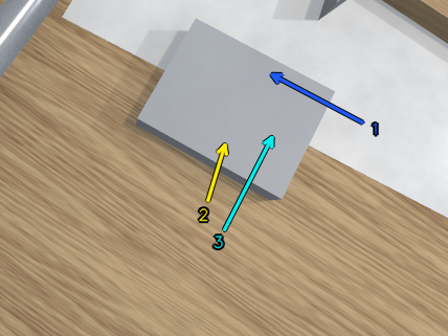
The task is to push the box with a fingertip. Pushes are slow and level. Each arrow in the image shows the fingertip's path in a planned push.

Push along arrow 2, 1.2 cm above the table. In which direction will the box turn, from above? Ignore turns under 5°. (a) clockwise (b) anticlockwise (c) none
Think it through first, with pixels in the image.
The push goes from (207, 200) to (224, 145).
In the image, it goes mostly up.
The center of mass is at (232, 108).
The push's line passes through the center of mass.
Pushing up, through the center of mass, slides it with almost no turn.
Answer: c
